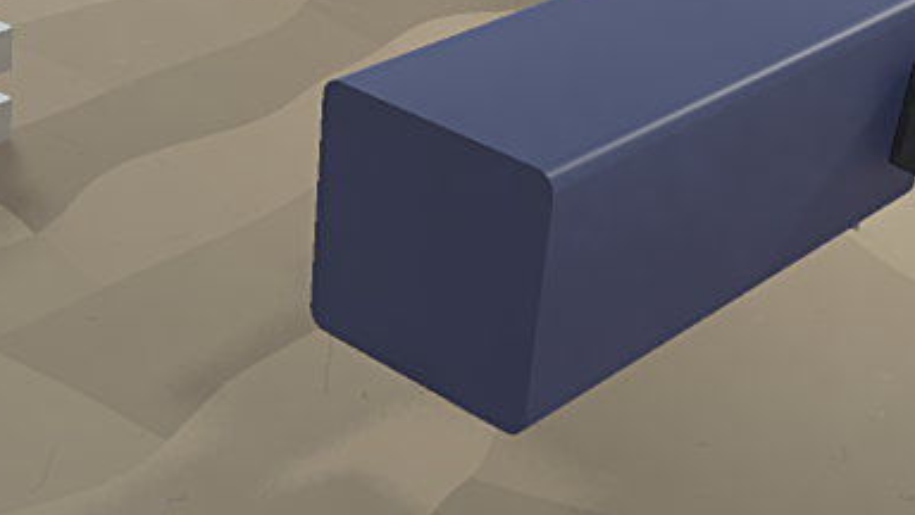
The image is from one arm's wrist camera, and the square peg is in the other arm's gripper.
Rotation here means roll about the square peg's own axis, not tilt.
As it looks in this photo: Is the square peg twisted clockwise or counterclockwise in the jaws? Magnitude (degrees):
Counterclockwise, 2 degrees
